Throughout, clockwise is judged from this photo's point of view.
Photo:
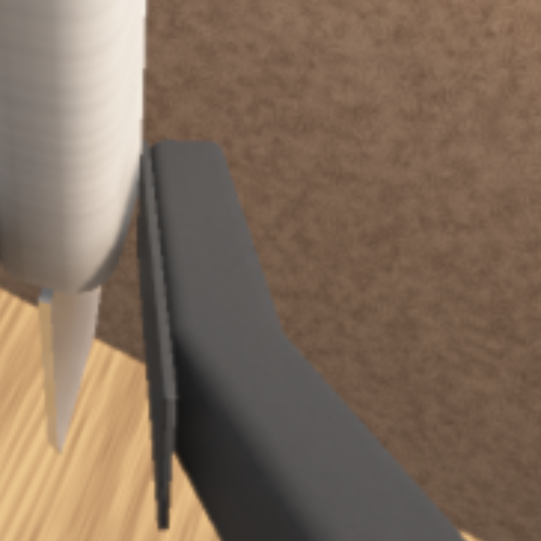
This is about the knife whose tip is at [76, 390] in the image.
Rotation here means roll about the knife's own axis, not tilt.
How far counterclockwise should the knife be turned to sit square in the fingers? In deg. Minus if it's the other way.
15
